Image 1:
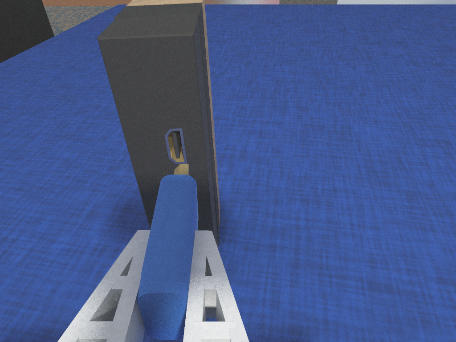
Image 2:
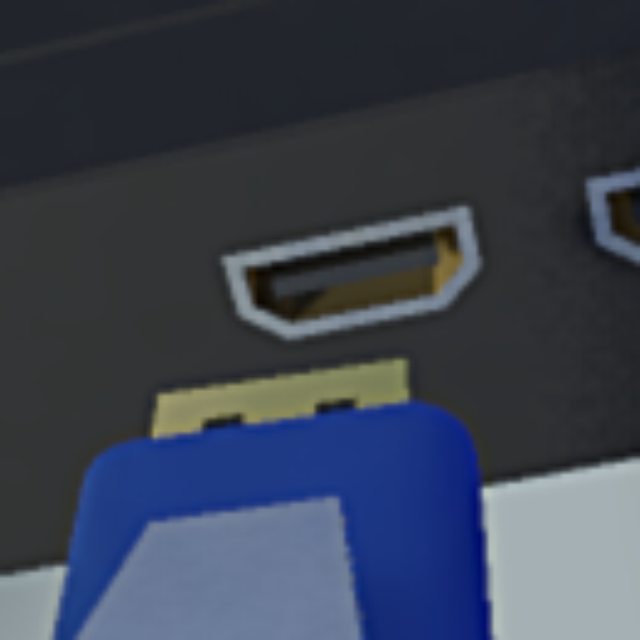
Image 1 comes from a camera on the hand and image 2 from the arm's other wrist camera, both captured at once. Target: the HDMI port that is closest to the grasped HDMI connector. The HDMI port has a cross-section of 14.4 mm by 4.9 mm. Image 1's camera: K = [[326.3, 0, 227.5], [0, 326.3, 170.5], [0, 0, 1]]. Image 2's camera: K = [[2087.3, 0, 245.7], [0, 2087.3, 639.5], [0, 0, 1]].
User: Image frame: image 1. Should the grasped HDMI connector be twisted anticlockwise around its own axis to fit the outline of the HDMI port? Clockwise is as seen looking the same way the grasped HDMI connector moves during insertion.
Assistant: Yes
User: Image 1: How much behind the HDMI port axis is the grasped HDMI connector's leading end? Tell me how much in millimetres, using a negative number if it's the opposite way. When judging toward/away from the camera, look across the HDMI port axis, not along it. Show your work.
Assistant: Image 1: leading end at [182, 181], HDMI port at [175, 147]
Image 2: leading end at [289, 409], HDMI port at [355, 277]
Let g be the gap along the axis, d the offset away from image 1's camera, and s the offset to the right in image 1
s ≈ 4.5 mm
In image 1 it looks 10.3 mm out along the axis: 0.57 g + 0.82 d - 0.03 s = 10.3
In image 2 it looks -3.7 mm across the axis (right is positive): 1.0 d + 0.04 s = -3.7
Solving: g = 23.9 mm, d = -3.9 mm
=> -3.9
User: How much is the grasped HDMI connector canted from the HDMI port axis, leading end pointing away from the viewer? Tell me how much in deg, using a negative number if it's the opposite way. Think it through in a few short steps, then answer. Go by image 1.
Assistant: If it were straight, the grasped HDMI connector would be seen about 40° from end-on
It's seen about 40° from end-on
Its tail end leans 40 - 40 = 0°
=> 0
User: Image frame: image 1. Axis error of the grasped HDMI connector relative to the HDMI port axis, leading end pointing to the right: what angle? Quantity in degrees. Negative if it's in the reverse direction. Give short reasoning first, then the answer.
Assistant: Leading end at [182, 181]
30 mm back along its center line: [173, 257]
If it were straight, that would be at [171, 257]
The difference has a component of 1.5 px to the right
At about 4.01 px/mm, that's 1.5 / 4.01 = 0.4 mm
Its tail end leans asin(0.4 / 30) = 1° that way, so its leading end points to the left
=> -1
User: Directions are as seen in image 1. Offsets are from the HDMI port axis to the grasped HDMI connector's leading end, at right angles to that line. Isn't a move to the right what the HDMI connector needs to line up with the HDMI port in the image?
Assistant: No
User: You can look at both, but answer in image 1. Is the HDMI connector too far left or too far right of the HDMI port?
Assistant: right
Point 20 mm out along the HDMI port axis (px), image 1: [169, 180]
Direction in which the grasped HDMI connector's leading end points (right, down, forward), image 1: [-0.03, -0.62, 0.79]
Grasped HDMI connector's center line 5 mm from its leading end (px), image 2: [286, 457]
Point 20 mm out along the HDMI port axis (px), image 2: [354, 442]
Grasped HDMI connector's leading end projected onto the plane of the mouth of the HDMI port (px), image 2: [299, 214]
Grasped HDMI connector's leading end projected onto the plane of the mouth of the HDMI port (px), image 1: [188, 141]
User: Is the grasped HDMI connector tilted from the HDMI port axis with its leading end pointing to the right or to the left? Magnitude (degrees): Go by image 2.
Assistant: 0°
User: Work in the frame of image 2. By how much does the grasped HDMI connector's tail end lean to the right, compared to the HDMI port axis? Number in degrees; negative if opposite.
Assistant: 0
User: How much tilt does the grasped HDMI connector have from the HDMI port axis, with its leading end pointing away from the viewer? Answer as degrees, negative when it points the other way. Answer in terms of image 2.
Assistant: 1
